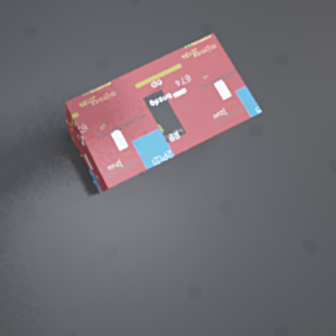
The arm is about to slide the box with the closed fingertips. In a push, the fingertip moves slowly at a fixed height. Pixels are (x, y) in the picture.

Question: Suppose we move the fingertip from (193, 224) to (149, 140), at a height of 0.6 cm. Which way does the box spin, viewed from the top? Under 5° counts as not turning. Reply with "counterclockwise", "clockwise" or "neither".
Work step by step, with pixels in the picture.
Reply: In the picture, it goes mostly up.
The center of mass is at (150, 121). Projected to the push's height, it's at (143, 130).
The push's line passes through the center of mass.
Pushing up, through the center of mass, slides it with almost no turn.
Answer: neither
